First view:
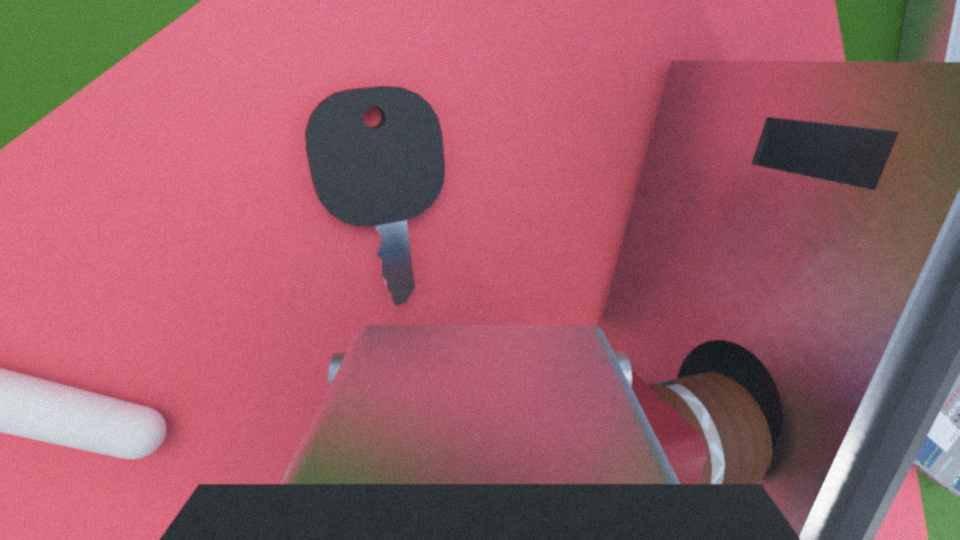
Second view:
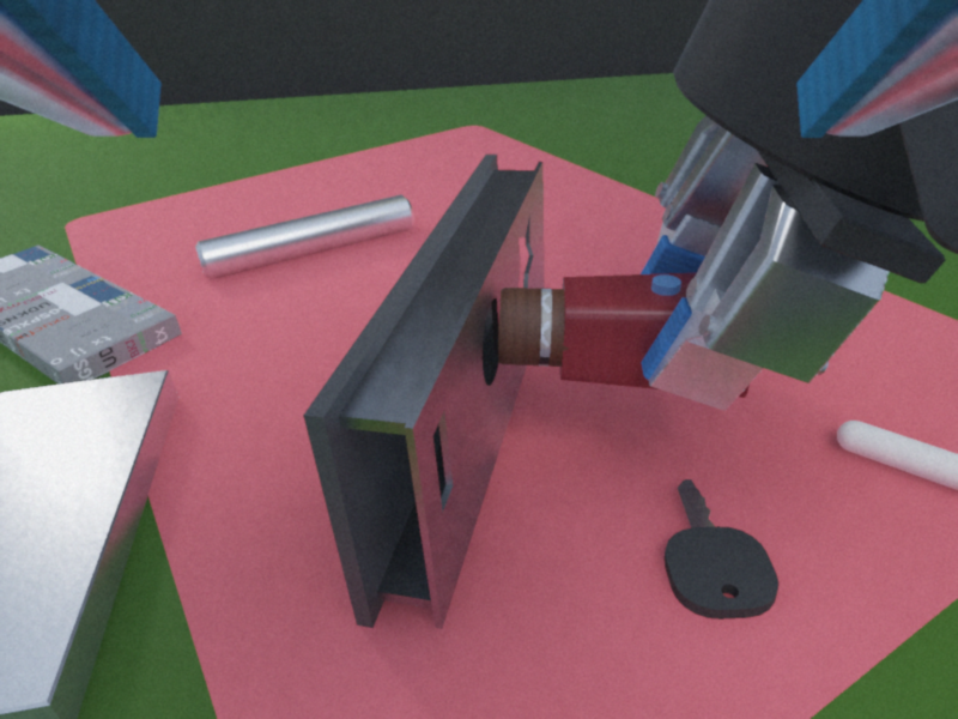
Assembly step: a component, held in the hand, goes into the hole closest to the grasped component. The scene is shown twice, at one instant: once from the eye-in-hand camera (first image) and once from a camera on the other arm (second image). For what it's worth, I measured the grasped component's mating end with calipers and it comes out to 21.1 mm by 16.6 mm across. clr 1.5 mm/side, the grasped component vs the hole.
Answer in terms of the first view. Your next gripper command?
Tilt the component's rear end 5° toward the top of the picture and 9° to the near side, pivoting on its leading end. Shift the component 4.6 mm toward the top of the picture. Then slide it straight in.
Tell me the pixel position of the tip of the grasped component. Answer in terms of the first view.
[726, 426]
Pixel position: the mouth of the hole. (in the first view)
[723, 402]
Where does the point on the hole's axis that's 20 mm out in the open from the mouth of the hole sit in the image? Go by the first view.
[644, 411]
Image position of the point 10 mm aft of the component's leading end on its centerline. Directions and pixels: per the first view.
[683, 438]
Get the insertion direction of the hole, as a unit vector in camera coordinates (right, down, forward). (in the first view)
[0.90, 0.03, 0.43]
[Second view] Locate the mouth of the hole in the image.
[492, 342]
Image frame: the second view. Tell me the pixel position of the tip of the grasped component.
[500, 325]
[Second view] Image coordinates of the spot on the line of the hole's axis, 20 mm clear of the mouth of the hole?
[565, 347]
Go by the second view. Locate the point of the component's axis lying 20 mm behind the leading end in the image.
[573, 328]
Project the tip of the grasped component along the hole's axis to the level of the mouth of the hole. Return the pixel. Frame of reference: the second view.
[494, 325]
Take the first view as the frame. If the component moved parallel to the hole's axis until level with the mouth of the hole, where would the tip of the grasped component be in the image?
[732, 426]
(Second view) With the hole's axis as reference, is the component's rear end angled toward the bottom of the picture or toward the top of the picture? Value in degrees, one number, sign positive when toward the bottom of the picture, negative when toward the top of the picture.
-3
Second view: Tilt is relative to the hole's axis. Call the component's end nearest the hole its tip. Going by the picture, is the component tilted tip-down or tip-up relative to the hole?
tip-down
